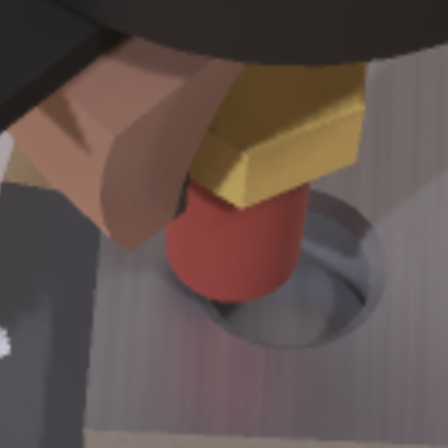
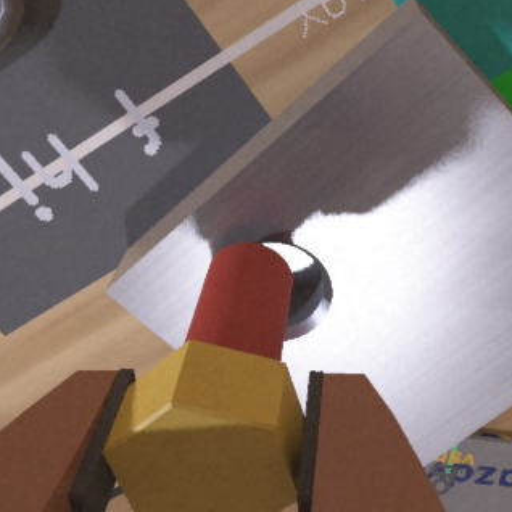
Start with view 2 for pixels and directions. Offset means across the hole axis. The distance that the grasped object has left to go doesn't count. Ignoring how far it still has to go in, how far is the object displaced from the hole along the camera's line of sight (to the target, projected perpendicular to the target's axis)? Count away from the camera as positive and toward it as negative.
-4.6 mm
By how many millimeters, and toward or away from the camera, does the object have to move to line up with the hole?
4.6 mm away from the camera.
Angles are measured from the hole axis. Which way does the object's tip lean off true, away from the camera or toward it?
Toward
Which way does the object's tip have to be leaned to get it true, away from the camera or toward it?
Away
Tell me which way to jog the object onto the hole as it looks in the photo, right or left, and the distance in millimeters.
Right, 4.9 millimeters
